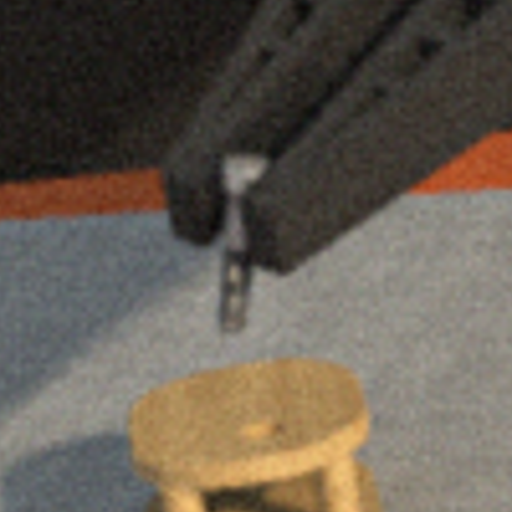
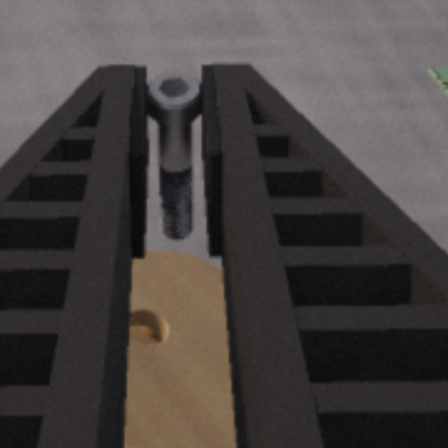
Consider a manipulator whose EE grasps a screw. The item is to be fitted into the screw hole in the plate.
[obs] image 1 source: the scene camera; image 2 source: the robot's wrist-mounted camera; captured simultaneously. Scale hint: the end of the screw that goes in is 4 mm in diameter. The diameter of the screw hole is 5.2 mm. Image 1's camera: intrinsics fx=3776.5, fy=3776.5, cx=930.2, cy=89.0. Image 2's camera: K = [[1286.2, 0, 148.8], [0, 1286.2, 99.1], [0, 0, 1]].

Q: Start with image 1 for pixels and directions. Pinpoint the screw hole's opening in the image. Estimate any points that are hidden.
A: [263, 429]
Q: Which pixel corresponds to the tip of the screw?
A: [231, 327]
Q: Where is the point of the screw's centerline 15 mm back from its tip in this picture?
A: [241, 218]
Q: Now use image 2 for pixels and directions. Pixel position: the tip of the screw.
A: [176, 229]
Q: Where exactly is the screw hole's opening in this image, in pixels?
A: [147, 327]
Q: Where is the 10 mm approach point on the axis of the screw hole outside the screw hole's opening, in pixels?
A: [167, 275]
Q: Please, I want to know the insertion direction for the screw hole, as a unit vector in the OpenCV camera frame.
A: [-0.24, 0.73, 0.63]
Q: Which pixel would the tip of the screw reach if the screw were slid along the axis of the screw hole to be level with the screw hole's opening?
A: [146, 307]
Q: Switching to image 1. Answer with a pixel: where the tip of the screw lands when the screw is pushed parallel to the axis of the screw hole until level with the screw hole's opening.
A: [249, 438]
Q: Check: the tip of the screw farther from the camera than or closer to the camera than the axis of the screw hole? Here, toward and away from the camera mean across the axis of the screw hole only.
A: Closer
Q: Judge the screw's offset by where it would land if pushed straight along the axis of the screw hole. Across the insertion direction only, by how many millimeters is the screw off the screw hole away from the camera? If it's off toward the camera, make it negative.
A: -2.6 mm
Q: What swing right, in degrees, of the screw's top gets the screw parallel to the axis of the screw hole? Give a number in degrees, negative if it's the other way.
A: -13
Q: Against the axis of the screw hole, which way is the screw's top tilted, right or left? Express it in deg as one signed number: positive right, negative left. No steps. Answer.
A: +13
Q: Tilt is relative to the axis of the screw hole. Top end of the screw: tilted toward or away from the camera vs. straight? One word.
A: toward
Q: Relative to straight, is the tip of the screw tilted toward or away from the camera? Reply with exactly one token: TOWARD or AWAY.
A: AWAY
